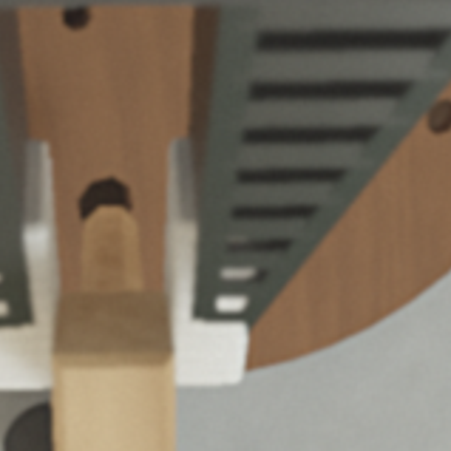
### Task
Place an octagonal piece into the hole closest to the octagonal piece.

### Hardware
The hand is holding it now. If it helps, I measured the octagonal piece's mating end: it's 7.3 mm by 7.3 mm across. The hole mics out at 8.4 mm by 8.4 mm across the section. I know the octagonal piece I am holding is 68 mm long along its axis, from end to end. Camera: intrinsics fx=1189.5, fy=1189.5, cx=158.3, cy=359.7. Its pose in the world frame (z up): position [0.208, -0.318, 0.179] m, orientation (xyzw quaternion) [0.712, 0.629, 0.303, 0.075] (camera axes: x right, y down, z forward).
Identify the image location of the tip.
x=110, y=232
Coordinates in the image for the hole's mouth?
x=105, y=204
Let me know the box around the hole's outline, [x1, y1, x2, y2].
[77, 176, 132, 230]
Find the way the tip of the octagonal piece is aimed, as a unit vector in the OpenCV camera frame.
[-0.04, -0.34, 0.94]
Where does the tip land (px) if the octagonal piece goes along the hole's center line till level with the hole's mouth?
x=88, y=202
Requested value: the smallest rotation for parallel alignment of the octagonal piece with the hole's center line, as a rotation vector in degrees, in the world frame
[-17, 12, 0]
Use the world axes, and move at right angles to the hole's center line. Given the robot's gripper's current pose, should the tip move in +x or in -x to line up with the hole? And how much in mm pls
+x, 0.8 mm
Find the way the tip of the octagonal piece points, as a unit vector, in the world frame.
[0.20, 0.28, -0.94]
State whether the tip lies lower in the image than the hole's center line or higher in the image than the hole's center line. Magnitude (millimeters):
higher, 0.7 mm
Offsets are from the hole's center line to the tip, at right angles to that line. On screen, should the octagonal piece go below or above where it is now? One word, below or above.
below
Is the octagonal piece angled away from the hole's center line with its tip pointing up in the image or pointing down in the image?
down
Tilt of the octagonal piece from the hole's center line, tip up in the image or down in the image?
down
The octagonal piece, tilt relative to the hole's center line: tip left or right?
right
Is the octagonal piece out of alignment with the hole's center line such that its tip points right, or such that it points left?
right
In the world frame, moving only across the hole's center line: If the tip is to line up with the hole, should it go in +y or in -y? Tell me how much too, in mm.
+y, 2.7 mm
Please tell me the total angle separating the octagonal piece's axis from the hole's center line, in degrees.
20.3 degrees
